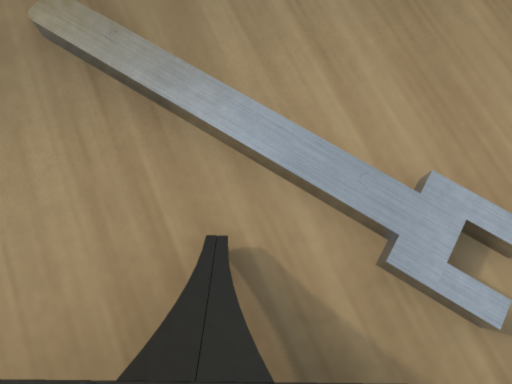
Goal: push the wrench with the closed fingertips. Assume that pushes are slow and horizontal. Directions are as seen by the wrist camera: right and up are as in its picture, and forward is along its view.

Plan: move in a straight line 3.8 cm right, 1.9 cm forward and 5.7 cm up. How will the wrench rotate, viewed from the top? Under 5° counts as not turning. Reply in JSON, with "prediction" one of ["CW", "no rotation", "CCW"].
{"prediction": "CCW"}

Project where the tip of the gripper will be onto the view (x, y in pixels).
[327, 76]
